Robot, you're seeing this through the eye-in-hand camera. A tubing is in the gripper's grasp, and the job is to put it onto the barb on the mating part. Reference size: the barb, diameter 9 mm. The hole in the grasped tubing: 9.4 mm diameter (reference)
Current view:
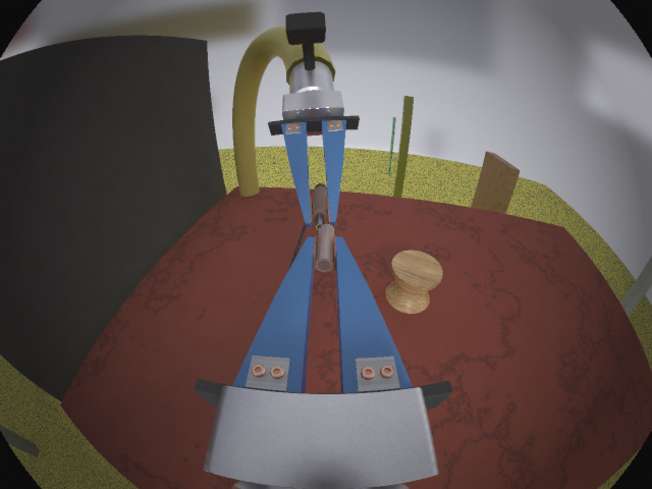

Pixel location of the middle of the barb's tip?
(319,227)
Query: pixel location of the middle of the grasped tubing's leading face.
(326,230)
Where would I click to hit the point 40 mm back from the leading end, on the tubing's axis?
(324,260)
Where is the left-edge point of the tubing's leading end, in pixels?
(318,229)
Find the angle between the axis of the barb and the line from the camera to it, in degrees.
28°
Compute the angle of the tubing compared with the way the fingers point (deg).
5°
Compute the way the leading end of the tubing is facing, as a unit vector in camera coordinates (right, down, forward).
[0.04, -0.60, 0.80]
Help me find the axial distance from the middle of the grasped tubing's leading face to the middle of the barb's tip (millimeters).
8.1 mm
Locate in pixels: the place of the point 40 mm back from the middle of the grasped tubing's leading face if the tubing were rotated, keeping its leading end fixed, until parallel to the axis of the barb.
(327,256)
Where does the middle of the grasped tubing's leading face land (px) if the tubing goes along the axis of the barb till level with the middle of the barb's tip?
(326,225)
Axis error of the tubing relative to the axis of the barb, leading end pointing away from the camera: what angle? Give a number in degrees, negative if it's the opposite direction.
-5
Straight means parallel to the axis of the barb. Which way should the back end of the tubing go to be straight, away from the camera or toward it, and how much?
Toward the camera, 5 degrees.
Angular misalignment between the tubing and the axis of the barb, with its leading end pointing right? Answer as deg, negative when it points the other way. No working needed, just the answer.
3
